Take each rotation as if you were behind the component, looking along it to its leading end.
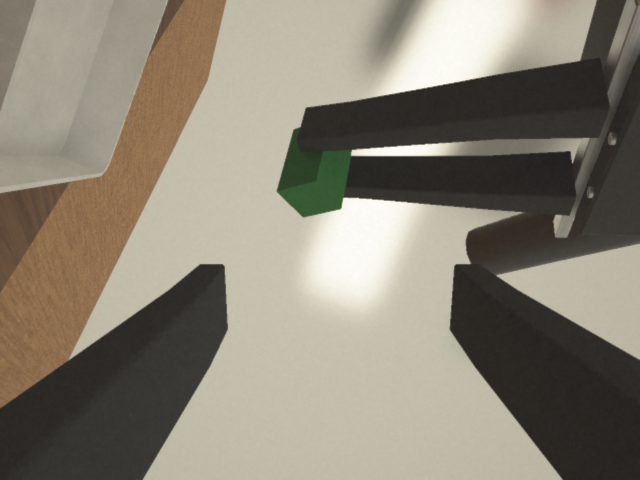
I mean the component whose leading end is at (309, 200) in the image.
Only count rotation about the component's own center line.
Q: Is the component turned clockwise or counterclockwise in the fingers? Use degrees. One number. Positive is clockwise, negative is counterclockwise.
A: 18
